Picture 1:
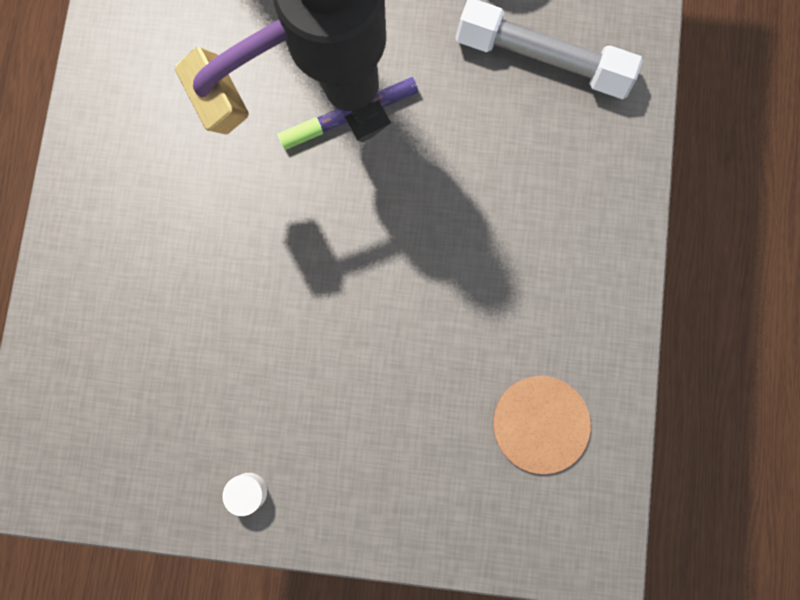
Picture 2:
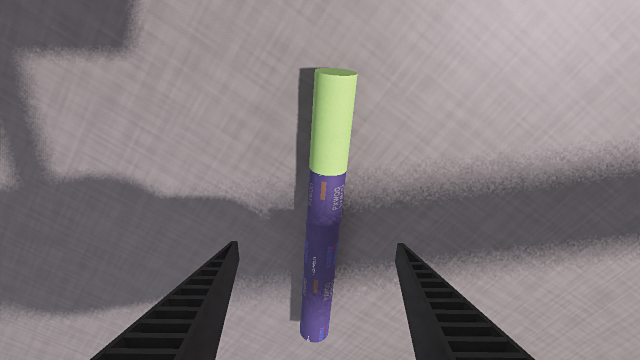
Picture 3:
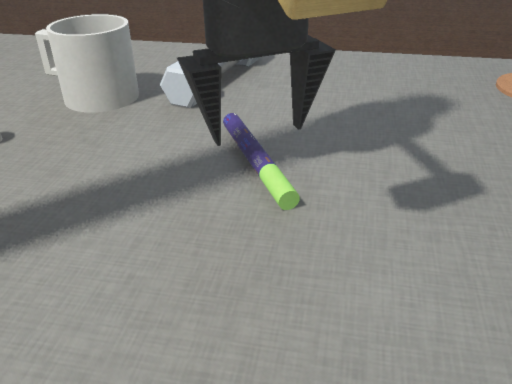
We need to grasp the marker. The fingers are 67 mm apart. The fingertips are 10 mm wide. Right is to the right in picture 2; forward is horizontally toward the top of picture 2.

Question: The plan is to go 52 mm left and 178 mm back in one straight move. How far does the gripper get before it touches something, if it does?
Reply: About 140 mm
